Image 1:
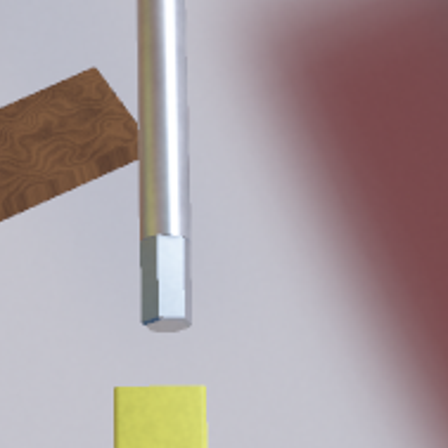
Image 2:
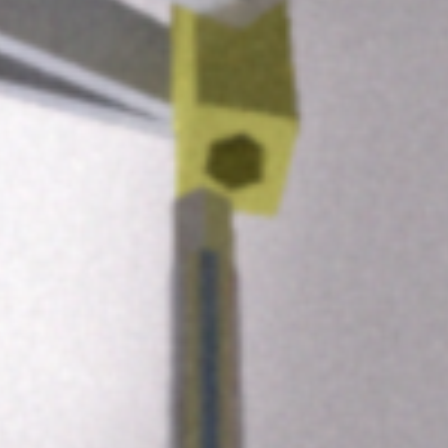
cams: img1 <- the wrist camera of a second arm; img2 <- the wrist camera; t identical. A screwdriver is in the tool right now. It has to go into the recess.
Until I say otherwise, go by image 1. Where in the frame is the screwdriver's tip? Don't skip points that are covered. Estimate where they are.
[166, 326]
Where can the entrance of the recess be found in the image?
[160, 396]
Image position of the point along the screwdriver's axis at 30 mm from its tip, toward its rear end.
[162, 85]
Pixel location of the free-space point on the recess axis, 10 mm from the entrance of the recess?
[158, 313]
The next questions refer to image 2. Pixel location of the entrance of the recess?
[236, 162]
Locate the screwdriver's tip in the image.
[203, 212]
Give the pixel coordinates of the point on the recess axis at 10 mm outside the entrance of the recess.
[240, 226]
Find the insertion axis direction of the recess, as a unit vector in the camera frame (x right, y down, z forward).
[0.00, -0.68, 0.73]
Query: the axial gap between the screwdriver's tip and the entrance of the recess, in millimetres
7 mm
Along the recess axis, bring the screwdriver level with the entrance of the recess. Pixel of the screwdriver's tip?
[201, 165]
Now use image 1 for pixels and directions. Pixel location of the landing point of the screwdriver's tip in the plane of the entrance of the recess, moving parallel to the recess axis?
[168, 389]
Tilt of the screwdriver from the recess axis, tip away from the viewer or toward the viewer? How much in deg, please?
away, 1 degree
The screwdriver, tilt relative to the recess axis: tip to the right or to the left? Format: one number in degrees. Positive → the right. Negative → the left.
0
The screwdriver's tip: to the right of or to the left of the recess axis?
right
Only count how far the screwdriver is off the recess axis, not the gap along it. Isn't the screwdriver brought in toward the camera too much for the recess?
Yes
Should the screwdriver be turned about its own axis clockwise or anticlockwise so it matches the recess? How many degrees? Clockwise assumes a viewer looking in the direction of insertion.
clockwise, 12 degrees
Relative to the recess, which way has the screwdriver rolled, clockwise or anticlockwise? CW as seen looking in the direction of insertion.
anticlockwise
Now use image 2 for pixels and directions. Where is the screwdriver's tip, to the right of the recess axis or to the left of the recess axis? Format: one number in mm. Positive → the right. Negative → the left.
-3
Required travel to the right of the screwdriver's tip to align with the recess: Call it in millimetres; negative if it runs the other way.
3
